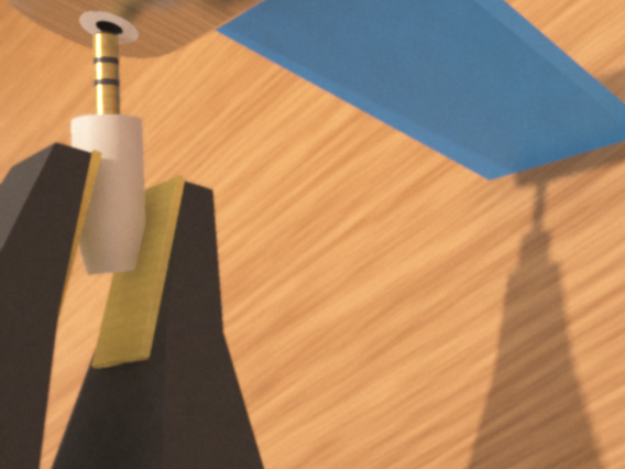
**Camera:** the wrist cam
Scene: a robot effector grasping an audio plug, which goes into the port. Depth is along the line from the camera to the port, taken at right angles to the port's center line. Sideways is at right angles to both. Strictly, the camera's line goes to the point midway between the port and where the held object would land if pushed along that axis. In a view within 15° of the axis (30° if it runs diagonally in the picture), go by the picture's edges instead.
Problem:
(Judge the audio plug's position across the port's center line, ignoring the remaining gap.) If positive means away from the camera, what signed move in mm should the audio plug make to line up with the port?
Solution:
-1.2 mm
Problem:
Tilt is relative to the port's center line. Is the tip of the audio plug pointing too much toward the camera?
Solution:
Yes
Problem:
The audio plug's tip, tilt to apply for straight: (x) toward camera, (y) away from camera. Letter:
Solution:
y
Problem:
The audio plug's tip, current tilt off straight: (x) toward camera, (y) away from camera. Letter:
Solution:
x
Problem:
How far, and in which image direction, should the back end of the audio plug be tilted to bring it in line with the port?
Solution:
17° to the left
